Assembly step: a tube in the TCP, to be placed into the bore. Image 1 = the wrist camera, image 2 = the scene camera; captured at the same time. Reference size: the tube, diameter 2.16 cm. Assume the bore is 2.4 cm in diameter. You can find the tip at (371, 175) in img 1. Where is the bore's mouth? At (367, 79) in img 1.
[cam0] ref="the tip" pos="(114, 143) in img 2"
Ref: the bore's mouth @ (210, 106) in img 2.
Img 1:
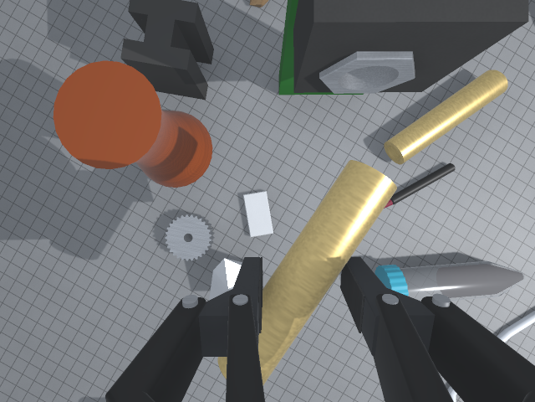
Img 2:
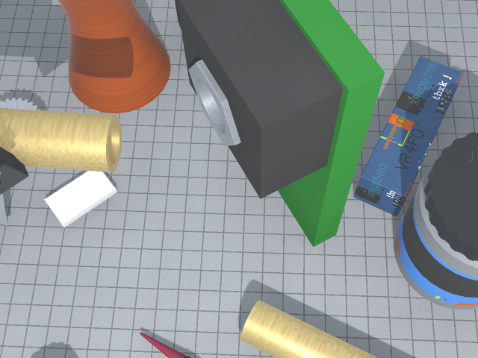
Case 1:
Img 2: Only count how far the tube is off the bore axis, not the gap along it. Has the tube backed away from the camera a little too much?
No
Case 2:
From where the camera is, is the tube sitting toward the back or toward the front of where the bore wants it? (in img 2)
front
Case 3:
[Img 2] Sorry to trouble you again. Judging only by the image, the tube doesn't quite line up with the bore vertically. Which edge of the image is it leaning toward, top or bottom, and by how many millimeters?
Top, 2.7 mm
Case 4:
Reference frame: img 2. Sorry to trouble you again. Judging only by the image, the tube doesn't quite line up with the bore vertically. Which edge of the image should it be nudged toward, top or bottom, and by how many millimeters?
Bottom, 2.7 mm
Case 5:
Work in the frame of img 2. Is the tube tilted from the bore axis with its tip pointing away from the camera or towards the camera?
towards
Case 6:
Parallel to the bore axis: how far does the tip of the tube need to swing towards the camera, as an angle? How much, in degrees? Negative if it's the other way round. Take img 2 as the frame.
-20.0
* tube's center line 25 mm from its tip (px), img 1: (337, 226)
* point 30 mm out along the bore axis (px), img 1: (367, 151)
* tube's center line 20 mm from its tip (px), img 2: (62, 140)
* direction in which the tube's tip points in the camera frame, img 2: [0.99, 0.07, -0.08]
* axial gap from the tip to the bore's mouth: 40.5 mm
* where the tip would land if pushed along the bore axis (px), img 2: (209, 99)
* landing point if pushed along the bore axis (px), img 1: (371, 73)
